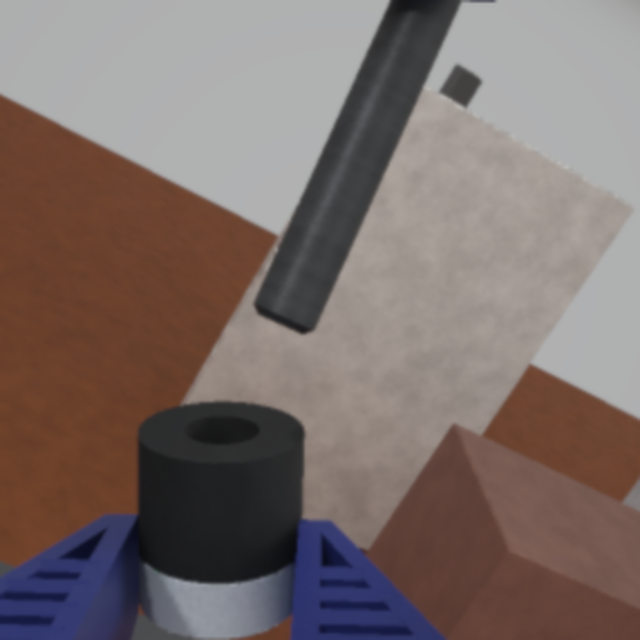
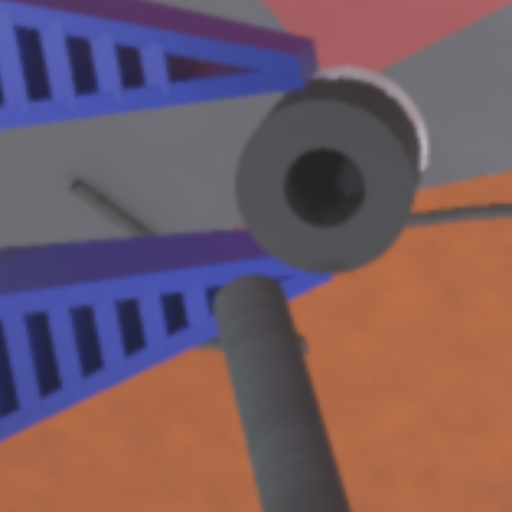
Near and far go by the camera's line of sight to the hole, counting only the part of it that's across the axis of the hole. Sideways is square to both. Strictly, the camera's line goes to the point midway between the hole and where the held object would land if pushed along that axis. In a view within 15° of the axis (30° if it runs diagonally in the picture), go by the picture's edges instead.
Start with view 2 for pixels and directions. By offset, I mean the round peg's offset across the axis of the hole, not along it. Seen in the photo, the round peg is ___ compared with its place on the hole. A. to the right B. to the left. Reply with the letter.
B
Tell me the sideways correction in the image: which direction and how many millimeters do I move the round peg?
Right, 2 mm
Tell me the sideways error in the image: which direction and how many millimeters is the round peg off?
Left, 2 mm
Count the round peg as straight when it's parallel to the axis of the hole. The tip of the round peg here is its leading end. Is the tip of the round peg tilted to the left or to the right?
The tip is tilted to the left.
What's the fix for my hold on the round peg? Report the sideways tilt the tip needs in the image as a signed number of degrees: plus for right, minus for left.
26°
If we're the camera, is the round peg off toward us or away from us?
away from us
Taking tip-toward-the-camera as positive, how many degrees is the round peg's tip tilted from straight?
10 degrees
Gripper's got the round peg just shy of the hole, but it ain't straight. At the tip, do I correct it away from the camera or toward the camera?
Away
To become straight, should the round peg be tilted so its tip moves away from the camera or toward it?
It should be tilted so its tip moves away from the camera.
